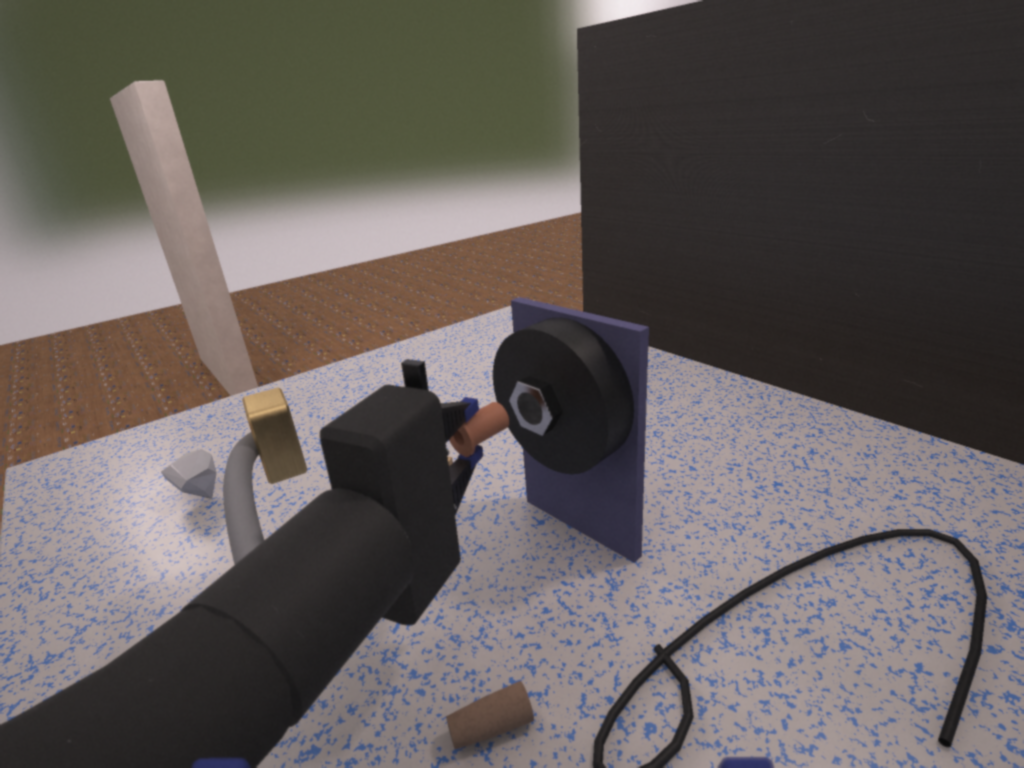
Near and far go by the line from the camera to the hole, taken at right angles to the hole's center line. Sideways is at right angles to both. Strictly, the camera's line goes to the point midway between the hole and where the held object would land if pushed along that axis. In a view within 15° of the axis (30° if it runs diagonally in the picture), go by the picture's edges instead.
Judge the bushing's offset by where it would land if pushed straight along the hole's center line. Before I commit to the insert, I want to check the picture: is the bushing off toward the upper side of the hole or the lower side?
It's off toward the upper side in the picture.

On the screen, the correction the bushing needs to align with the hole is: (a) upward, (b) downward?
(b) downward

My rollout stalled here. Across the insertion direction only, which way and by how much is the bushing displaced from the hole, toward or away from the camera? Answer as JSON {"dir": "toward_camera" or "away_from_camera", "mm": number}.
{"dir": "away_from_camera", "mm": 7.9}
